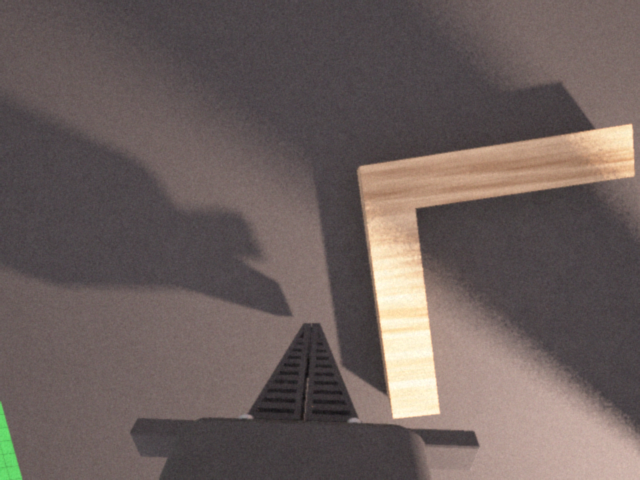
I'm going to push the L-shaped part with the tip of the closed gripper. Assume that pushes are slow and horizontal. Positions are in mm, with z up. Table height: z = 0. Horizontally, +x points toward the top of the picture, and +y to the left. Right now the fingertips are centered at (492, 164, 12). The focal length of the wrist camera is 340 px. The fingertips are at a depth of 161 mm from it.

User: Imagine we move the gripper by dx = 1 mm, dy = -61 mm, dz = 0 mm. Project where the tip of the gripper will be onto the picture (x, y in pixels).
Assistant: (444, 332)

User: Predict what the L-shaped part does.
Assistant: It slides, and turns counterclockwise by about 20° (seen from above).

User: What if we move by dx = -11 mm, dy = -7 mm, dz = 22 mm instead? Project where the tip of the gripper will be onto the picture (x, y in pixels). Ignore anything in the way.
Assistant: (326, 380)

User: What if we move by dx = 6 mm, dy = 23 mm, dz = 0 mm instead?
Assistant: (264, 319)

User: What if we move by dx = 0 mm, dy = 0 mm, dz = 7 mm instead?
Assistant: (311, 339)

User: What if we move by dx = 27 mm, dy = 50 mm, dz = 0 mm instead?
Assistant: (206, 276)
